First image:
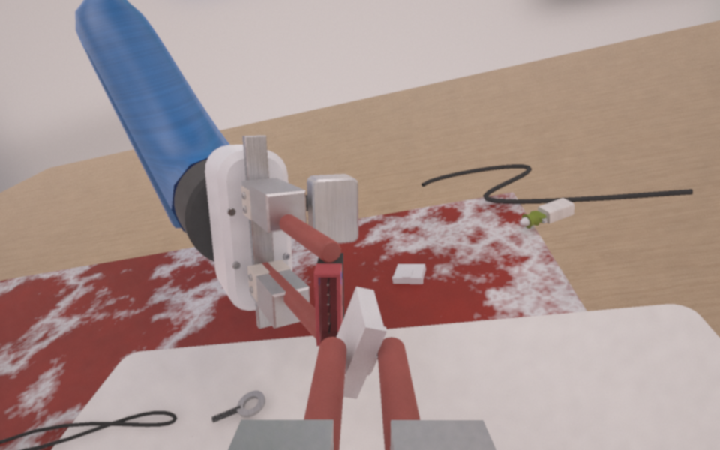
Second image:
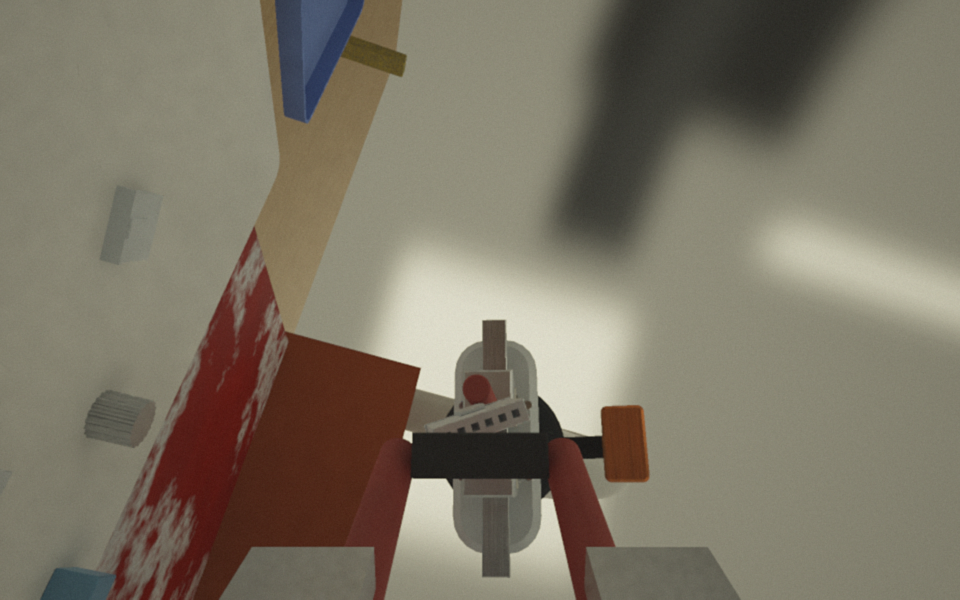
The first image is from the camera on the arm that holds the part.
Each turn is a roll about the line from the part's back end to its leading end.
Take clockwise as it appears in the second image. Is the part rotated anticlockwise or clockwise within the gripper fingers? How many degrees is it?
Anticlockwise, 19.0°

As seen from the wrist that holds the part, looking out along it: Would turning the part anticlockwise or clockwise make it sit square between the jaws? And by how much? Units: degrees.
Anticlockwise, 19.0°

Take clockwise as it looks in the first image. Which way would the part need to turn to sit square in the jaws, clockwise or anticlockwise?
Anticlockwise
